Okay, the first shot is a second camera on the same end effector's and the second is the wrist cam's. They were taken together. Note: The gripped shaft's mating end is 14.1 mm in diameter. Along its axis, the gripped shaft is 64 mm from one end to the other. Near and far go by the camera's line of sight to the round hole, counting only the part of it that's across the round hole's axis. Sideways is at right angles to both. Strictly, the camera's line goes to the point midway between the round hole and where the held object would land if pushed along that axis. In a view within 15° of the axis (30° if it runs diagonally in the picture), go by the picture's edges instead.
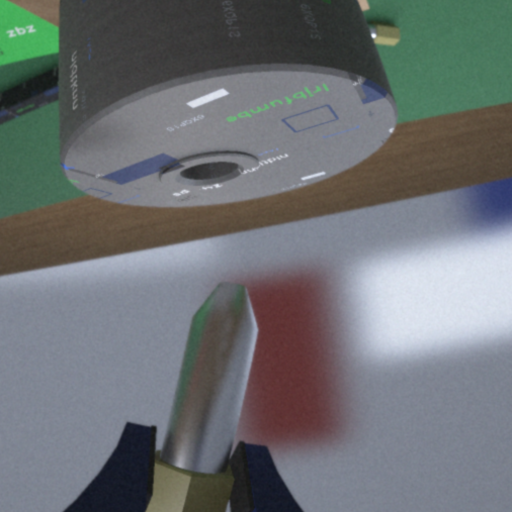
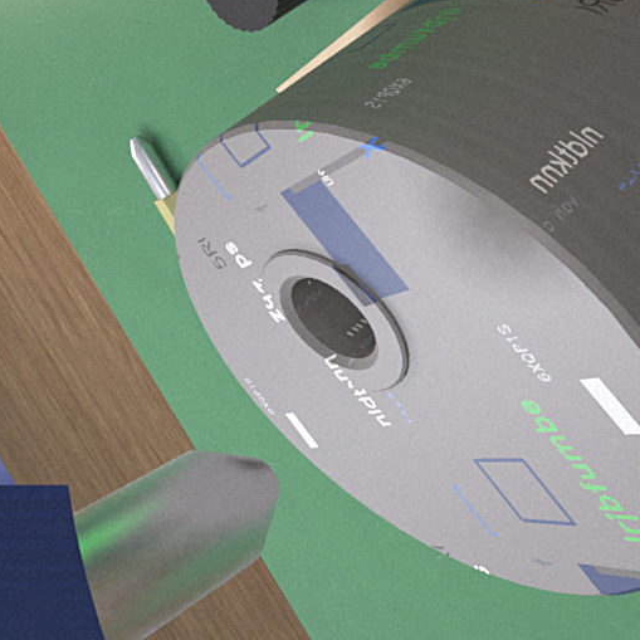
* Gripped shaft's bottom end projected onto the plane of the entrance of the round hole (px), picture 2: [394, 349]
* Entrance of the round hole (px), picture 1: [209, 174]
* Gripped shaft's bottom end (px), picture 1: [233, 285]
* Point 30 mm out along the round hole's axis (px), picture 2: [192, 444]
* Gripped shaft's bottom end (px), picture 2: [261, 479]

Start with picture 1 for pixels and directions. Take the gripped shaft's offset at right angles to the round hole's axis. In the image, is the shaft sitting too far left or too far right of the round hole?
Right

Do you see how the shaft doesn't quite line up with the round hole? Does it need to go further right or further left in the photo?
It needs to go further left.
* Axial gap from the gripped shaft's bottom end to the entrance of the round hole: 28.8 mm

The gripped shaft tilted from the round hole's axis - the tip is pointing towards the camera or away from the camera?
Away

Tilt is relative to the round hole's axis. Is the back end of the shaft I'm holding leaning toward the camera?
Yes.
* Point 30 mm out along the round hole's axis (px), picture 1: [226, 294]

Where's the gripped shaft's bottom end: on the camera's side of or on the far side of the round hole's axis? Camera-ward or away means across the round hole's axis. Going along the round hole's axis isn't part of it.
Camera's side

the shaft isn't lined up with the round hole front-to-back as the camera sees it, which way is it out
forward, toward the camera
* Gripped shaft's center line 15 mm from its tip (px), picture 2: [179, 529]
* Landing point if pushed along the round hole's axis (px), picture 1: [214, 158]
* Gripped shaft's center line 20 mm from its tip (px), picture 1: [213, 377]

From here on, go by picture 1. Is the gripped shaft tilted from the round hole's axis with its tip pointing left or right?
Right

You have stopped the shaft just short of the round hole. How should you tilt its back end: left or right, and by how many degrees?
Right, 19°
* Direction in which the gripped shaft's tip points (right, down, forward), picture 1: [0.22, -0.94, 0.28]
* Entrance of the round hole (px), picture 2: [326, 322]

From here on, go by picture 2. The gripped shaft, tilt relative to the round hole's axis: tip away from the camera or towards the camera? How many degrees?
Away, 18 degrees

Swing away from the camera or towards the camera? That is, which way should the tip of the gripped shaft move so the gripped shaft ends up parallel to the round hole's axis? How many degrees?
Towards, 18 degrees
